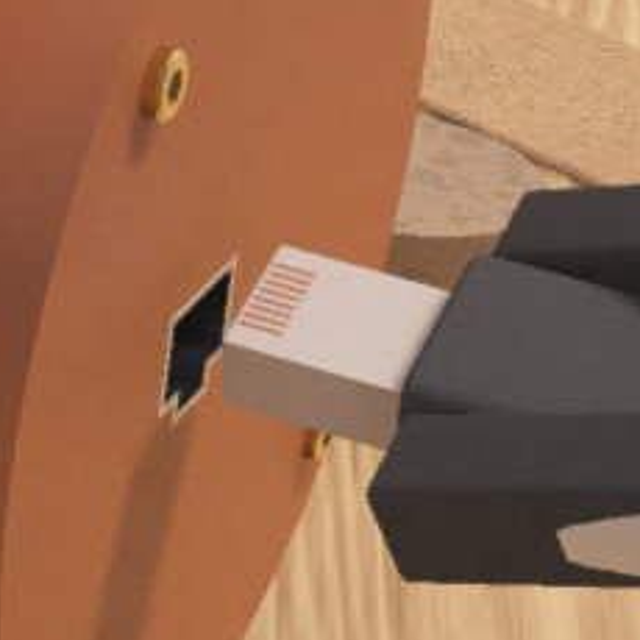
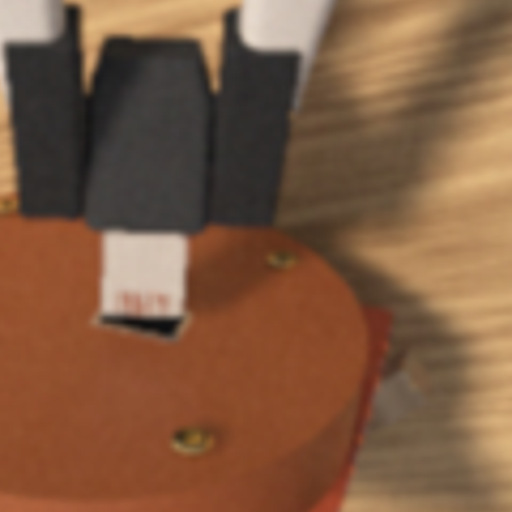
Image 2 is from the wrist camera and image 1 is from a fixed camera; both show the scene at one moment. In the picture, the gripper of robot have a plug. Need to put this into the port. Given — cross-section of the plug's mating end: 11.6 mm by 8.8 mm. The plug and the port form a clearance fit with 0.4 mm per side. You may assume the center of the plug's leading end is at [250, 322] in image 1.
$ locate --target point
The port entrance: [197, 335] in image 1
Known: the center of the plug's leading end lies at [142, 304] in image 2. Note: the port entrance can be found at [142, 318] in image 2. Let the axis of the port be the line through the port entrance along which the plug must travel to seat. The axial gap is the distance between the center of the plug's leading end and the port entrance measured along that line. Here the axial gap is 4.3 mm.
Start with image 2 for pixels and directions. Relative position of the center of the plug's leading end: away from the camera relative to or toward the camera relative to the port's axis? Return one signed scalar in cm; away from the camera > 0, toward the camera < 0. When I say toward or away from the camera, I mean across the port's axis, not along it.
-0.29

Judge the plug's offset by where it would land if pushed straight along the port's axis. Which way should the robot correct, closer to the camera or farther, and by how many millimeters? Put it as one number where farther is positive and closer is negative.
+2.9 mm

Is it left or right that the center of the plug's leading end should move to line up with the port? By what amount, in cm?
Right, 0.01 cm

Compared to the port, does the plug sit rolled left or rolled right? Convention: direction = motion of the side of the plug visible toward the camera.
Right

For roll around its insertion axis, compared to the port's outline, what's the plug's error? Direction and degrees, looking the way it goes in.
Counterclockwise 18°
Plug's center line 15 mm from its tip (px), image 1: [433, 375]
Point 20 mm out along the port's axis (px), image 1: [439, 406]
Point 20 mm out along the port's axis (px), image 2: [147, 202]
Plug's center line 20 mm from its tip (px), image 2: [147, 183]
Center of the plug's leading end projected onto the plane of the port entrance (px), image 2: [141, 328]
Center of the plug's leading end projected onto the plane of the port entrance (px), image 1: [198, 307]

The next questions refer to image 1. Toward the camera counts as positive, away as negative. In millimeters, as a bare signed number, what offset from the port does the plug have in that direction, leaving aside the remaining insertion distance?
2.0

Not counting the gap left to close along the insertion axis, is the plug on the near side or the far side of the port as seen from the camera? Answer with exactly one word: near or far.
near
